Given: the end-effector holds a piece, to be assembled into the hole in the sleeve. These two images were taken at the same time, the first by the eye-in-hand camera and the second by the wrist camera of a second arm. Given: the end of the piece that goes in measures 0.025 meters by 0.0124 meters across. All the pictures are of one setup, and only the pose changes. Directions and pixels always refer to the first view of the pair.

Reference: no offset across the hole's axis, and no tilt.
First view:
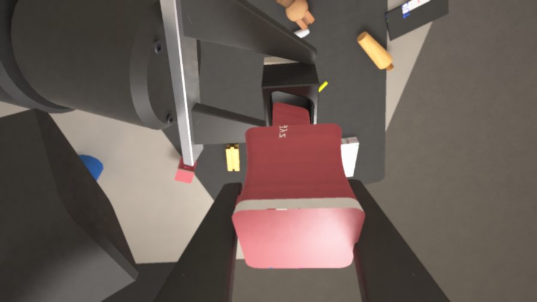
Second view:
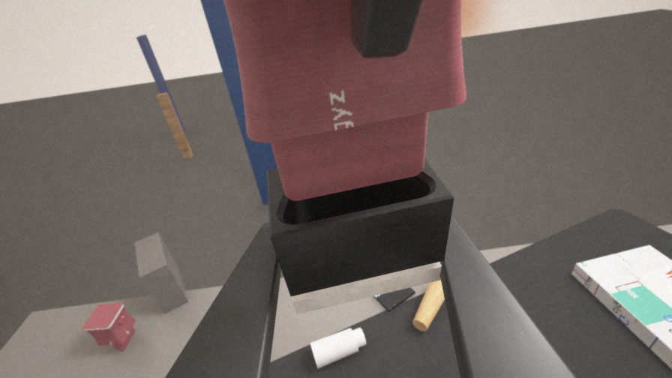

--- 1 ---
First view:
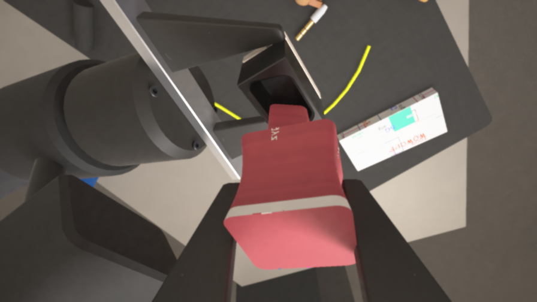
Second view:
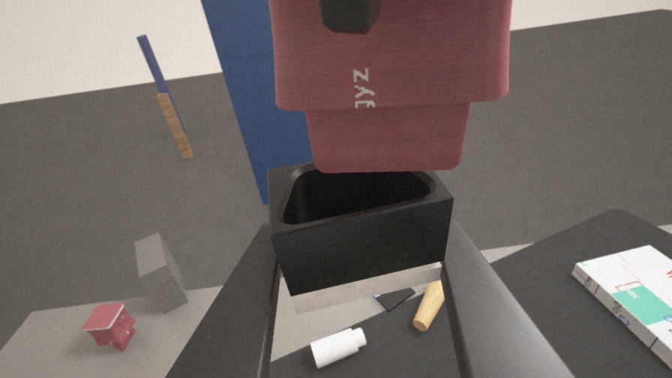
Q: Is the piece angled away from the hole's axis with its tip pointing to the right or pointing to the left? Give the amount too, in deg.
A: 2° right
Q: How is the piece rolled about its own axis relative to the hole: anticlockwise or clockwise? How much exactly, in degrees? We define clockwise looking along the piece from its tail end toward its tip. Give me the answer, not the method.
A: 17° clockwise
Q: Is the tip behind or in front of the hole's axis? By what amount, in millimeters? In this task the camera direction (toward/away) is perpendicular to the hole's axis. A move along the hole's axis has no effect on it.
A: 6 mm behind
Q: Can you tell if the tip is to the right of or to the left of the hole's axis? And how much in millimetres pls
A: 3 mm right
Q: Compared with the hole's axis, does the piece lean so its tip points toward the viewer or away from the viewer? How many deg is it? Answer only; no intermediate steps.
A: 1° toward
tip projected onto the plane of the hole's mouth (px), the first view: (293, 119)

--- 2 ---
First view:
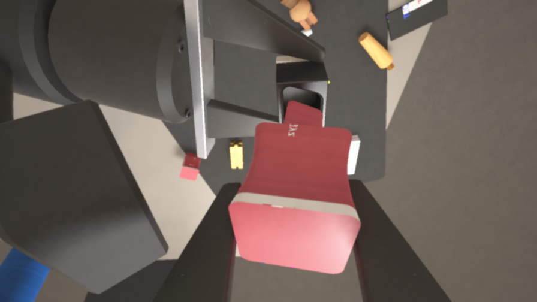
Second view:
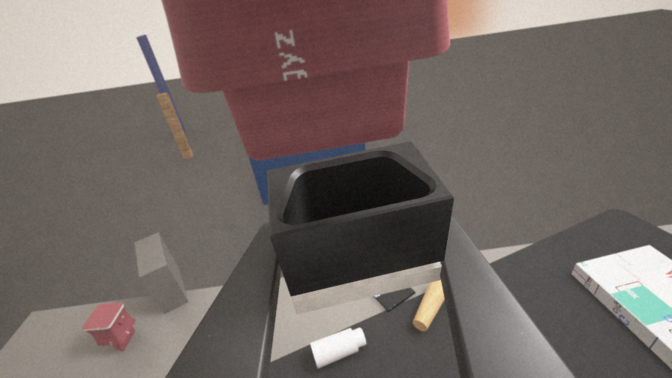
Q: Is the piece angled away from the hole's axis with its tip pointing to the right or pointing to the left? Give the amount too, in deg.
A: 8° right
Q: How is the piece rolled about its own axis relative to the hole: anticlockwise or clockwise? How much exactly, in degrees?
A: 3° clockwise
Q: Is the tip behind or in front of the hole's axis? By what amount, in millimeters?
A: 4 mm in front
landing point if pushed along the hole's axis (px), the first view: (301, 109)
